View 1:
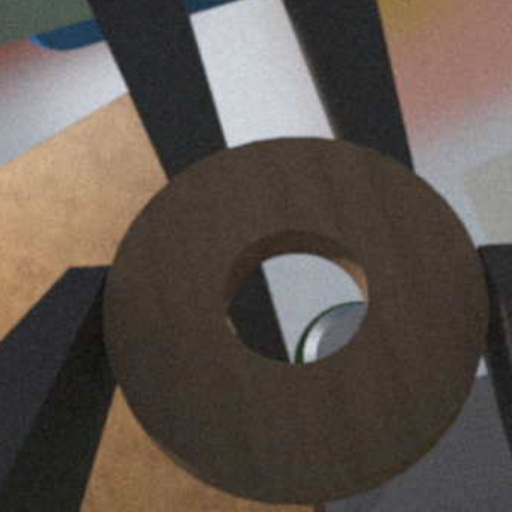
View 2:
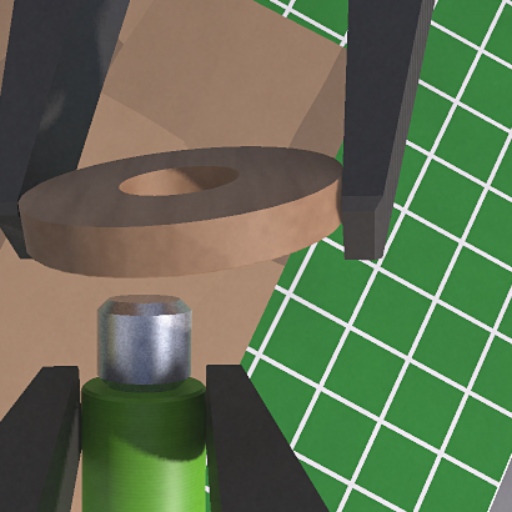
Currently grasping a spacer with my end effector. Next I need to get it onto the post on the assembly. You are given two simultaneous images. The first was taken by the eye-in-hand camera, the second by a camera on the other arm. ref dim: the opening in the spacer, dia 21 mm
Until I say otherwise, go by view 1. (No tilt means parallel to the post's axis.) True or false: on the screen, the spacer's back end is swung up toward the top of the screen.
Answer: True

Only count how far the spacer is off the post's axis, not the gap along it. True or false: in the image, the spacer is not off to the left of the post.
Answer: False

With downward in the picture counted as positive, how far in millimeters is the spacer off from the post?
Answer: -4.6 mm

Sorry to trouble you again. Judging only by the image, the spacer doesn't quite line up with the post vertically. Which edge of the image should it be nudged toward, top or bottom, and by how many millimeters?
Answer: Bottom, 4.6 mm

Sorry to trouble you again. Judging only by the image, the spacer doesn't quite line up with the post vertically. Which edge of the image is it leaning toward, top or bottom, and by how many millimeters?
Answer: Top, 4.6 mm

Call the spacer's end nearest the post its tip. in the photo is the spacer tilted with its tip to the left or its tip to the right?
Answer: left
